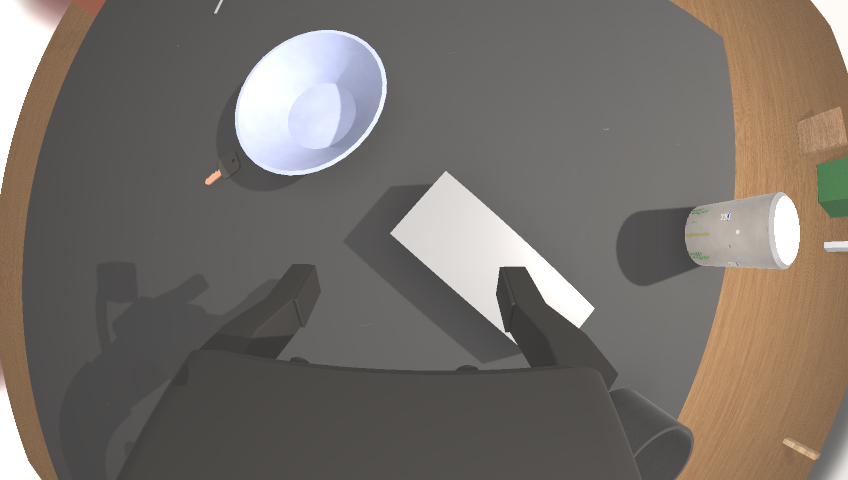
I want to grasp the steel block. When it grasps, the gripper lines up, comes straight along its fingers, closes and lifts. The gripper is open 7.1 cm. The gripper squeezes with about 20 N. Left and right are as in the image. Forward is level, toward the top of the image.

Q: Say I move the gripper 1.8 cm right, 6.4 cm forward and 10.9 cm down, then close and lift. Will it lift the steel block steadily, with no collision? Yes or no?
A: No
